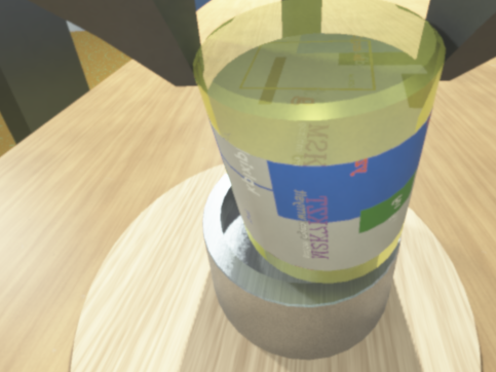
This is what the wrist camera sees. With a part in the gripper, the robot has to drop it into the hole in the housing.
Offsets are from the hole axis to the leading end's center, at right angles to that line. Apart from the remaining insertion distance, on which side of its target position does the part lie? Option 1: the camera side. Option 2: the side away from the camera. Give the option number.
1
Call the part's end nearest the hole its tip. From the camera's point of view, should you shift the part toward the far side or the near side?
The far side
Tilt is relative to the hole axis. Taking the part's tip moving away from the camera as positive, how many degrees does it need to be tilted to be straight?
-10.8°
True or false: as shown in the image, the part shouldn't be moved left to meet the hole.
False
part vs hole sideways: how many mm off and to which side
8.1 mm, right
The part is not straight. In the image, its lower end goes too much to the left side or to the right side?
right
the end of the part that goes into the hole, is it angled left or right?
right
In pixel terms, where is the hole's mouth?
(299, 204)
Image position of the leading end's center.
(319, 201)
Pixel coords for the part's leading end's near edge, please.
(321, 278)
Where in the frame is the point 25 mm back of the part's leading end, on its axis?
(317, 156)
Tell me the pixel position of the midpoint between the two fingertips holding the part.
(310, 75)
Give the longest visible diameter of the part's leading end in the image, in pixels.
149
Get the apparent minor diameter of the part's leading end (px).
129
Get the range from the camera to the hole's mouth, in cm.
13.2 cm
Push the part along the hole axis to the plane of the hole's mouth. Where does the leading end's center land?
(319, 217)
